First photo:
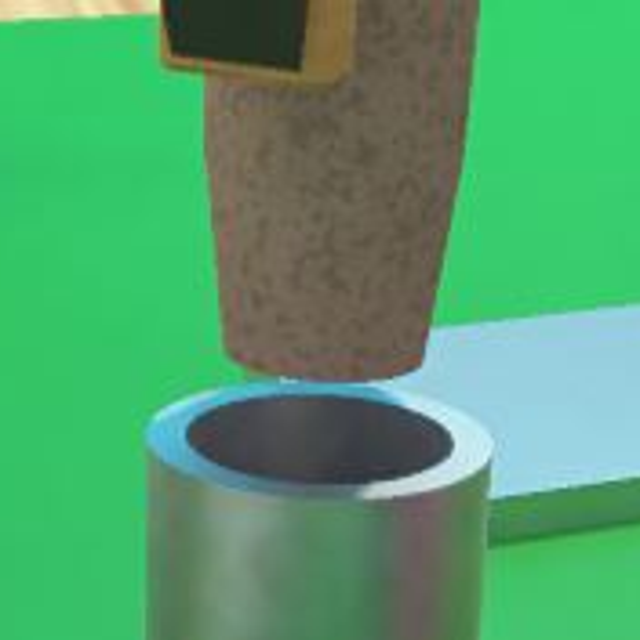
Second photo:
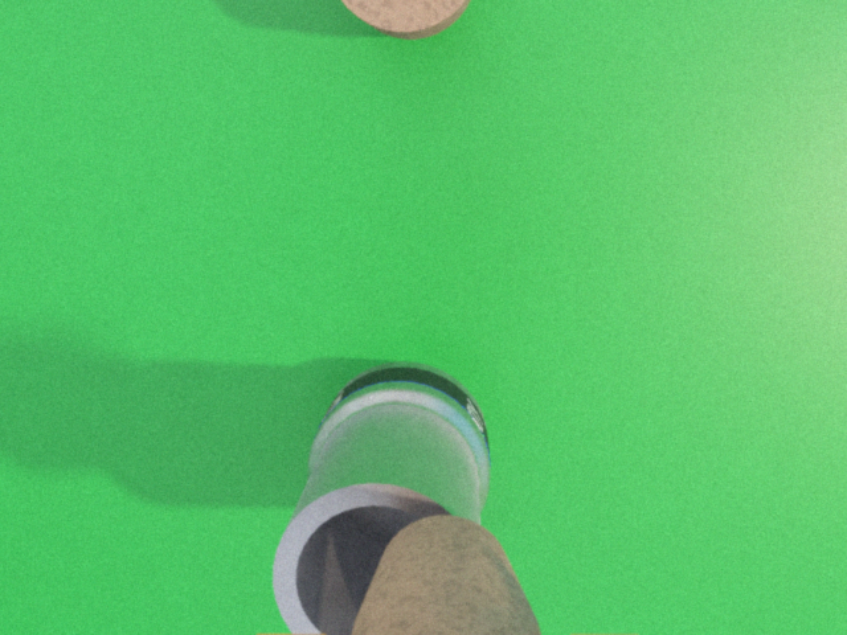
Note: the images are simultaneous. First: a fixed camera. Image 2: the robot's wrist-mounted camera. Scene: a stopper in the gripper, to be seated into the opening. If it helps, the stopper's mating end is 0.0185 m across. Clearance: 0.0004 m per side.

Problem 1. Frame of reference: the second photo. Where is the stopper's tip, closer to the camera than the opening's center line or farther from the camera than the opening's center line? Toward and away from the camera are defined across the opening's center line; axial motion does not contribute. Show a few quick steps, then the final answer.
The second photo: tip at [444, 576], opening at [377, 582]
The first photo: tip at [324, 353], opening at [320, 437]
Let g be the gap along the axis, d the offset away from the second photo's camera, and s the offset to the right in the second photo
s ≈ 7.6 mm
In the second photo it looks -2.1 mm out along the axis: 0.48 g + 0.87 d - 0.06 s = -2.1
In the first photo it looks 6.1 mm out along the axis: 0.94 g - 0.15 d + 0.3 s = 6.1
Solving: g = 3.5 mm, d = -3.8 mm
Final answer: closer
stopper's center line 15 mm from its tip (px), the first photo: [334, 149]
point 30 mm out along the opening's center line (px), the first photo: [335, 13]
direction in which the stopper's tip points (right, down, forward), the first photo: [-0.06, 0.90, 0.42]
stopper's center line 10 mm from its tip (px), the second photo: [445, 624]
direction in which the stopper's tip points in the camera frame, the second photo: [0.01, -0.20, 0.98]
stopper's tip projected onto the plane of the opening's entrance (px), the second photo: [445, 561]
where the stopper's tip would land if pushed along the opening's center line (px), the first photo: [322, 398]
